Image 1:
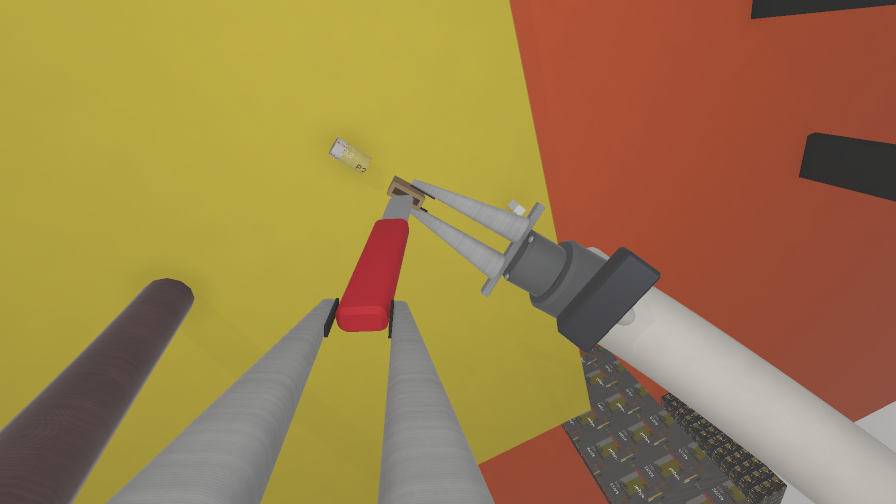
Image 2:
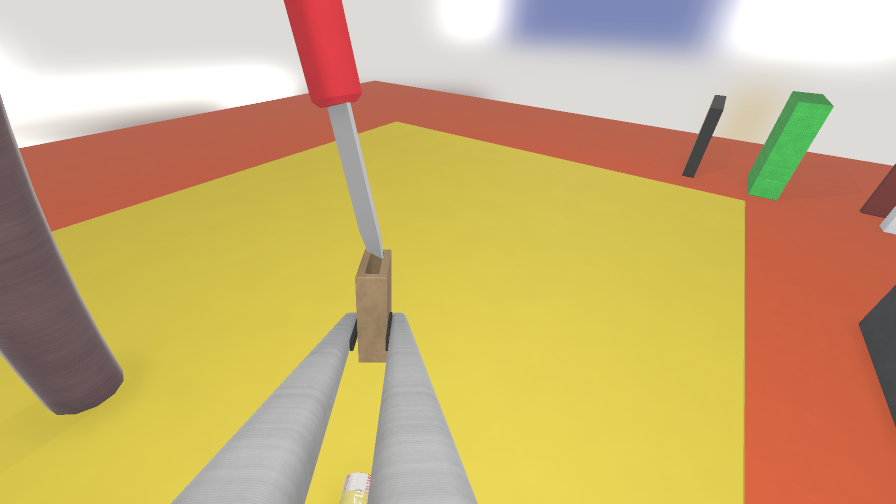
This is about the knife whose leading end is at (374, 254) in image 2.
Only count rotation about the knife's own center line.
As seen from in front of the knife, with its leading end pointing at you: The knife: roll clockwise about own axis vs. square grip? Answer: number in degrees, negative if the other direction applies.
9

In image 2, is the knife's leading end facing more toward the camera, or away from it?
Away

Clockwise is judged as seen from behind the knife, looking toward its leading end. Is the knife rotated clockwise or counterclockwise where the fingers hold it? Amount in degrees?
9° counterclockwise

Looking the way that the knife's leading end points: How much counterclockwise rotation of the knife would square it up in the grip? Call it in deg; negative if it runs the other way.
-9

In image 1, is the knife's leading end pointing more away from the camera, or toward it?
Away

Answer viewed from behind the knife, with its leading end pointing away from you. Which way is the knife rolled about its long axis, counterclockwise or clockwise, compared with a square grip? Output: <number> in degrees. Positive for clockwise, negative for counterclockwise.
-9
